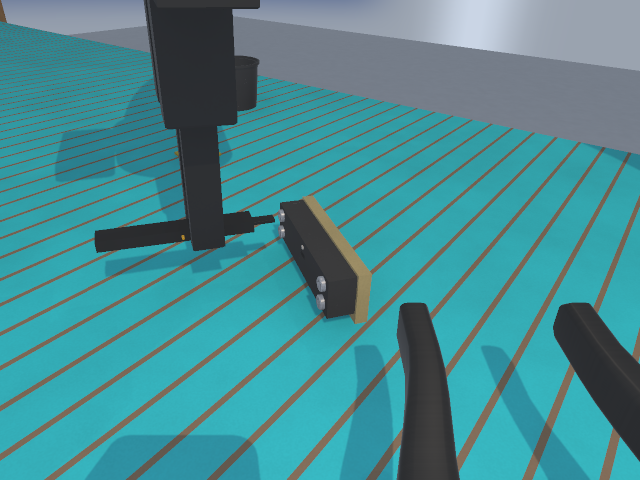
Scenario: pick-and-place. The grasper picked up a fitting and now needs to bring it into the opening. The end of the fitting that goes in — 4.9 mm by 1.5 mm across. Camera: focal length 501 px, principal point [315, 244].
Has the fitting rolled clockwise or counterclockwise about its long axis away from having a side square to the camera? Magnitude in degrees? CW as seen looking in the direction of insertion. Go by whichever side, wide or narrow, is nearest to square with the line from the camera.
Can't tell exactly from this view: somewhere between 45° clockwise and 3° clockwise. I'd look again from closer, or from another side.

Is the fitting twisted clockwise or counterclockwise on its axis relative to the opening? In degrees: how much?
Unclear from this view: somewhere between 6° clockwise and 36° counterclockwise. A closer look or another angle would help.

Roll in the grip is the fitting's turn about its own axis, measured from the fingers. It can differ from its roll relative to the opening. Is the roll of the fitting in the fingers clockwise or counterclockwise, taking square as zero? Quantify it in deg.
Hard to tell from this view: probably between 25° clockwise and 17° counterclockwise. I'd look again from closer, or from another side.

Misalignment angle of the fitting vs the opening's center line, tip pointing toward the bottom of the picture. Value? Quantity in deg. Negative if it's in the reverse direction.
0

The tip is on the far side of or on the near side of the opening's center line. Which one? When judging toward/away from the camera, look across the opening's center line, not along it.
far side

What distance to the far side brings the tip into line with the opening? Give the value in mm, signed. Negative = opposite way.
-7.0

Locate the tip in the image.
[273, 218]

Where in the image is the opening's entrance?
[302, 254]

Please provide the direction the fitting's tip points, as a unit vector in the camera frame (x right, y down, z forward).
[0.95, -0.14, 0.29]

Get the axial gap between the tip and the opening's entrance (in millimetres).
8.9 mm

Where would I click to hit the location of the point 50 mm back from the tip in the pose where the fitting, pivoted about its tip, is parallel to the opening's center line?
[156, 233]

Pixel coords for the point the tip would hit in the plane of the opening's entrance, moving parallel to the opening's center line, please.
[292, 215]
